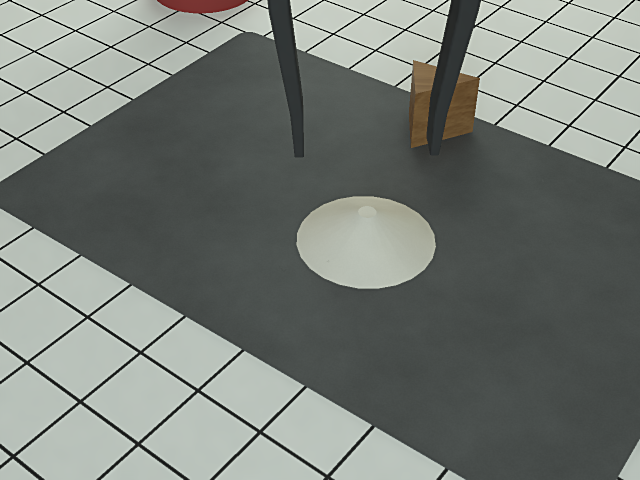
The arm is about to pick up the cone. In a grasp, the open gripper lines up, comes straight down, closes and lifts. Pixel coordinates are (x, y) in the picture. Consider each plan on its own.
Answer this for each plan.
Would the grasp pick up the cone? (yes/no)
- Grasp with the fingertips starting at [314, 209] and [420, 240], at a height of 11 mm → no
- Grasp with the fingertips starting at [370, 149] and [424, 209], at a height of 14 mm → no
